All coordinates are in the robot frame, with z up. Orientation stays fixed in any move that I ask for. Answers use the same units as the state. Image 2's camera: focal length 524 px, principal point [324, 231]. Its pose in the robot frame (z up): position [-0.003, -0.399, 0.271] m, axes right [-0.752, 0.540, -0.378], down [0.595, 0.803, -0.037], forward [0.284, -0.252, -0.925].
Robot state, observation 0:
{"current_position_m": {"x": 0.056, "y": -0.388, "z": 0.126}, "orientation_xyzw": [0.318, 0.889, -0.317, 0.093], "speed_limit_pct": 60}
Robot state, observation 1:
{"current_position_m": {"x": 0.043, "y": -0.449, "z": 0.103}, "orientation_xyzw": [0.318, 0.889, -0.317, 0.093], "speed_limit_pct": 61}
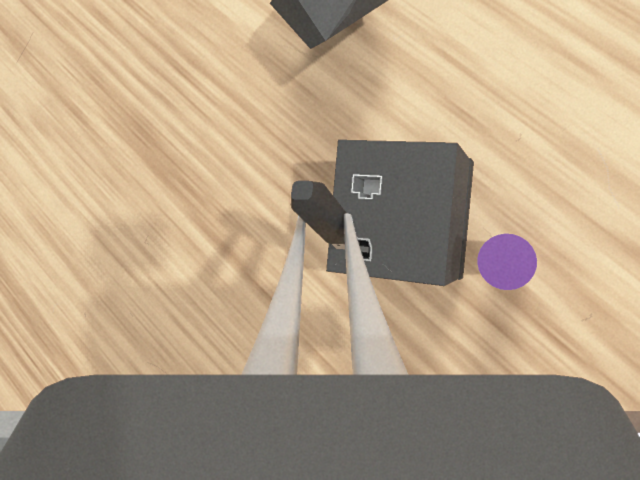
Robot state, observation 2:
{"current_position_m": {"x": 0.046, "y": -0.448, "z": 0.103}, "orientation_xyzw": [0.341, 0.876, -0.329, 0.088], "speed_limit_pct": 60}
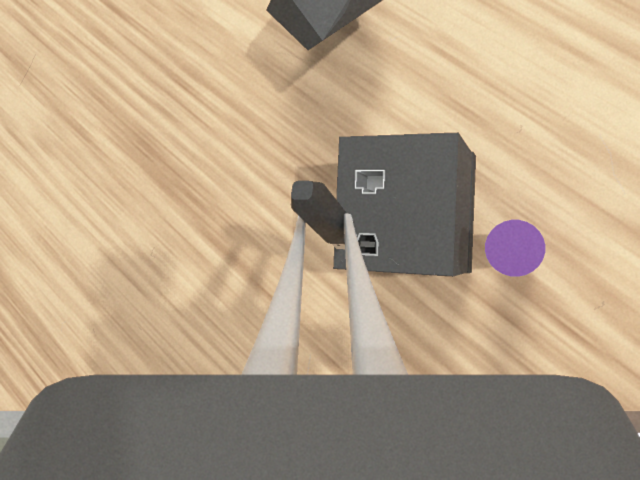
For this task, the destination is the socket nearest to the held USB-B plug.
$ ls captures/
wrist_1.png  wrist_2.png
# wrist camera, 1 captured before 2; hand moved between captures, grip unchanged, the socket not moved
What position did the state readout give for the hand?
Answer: {"x": 0.046, "y": -0.448, "z": 0.103}

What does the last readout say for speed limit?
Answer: 60%
